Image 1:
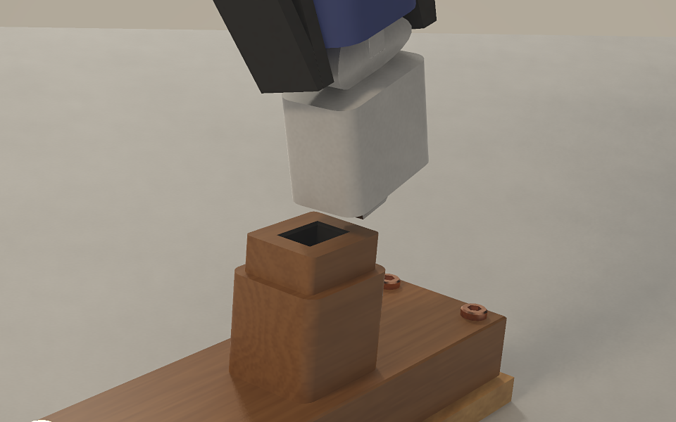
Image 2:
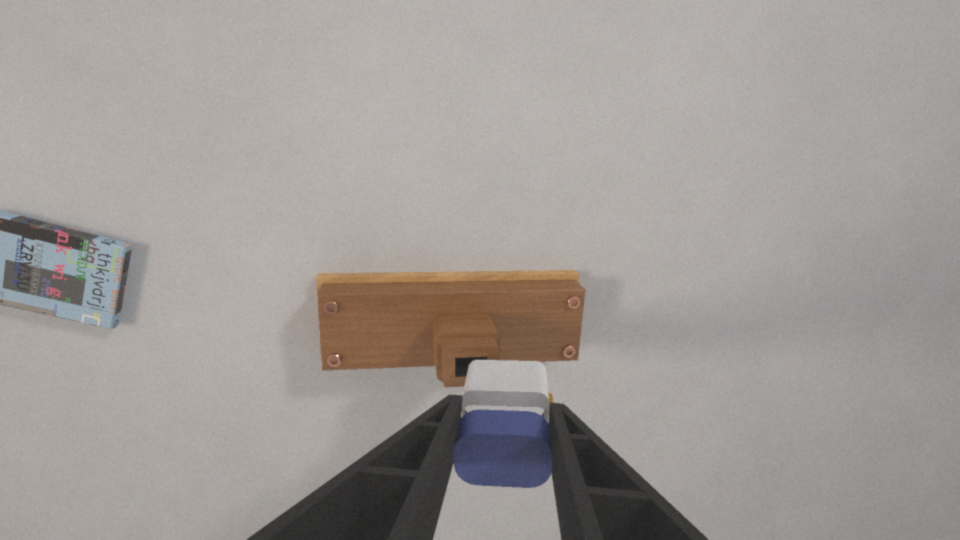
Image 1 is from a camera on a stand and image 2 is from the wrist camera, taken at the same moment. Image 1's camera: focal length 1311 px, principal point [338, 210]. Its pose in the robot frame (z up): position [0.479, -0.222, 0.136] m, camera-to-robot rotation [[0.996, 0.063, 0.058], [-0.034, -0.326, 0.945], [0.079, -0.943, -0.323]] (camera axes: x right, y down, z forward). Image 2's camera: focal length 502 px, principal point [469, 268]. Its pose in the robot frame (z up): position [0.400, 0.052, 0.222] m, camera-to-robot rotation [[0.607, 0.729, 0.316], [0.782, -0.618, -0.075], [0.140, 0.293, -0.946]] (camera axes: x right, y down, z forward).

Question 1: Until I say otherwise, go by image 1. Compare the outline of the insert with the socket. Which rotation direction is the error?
Counterclockwise
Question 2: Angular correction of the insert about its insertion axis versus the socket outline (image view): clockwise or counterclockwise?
clockwise
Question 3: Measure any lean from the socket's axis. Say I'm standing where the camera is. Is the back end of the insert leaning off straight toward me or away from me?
Toward
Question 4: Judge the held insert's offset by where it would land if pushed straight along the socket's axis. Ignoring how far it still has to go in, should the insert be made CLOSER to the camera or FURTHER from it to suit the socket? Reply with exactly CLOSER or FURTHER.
CLOSER
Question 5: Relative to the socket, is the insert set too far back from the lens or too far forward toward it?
Too far back from the lens, 10.2 mm.
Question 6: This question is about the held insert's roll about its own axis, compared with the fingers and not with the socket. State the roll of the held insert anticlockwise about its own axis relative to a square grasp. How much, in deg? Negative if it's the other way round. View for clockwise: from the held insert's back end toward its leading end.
3
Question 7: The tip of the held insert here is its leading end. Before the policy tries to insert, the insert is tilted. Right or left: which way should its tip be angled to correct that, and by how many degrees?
Left, 8 degrees
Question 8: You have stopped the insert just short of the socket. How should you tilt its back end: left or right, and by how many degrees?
Right, 8°
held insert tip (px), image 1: [364, 207]
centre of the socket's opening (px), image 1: [313, 233]
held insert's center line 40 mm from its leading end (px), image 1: [349, 19]
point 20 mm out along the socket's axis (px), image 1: [321, 133]
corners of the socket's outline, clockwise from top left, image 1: [280, 235], [317, 222], [346, 231], [309, 245]
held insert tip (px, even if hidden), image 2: [507, 372]
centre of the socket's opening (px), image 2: [471, 366]
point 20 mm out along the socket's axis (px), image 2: [479, 394]
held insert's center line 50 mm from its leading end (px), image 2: [502, 455]
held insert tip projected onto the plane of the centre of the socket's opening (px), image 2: [506, 369]
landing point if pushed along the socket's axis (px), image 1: [363, 220]
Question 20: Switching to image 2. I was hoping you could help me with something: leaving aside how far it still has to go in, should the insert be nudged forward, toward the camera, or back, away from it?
forward
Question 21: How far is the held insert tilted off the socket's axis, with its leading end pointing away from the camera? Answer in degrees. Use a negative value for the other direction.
5
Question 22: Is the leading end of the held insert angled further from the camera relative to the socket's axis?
yes
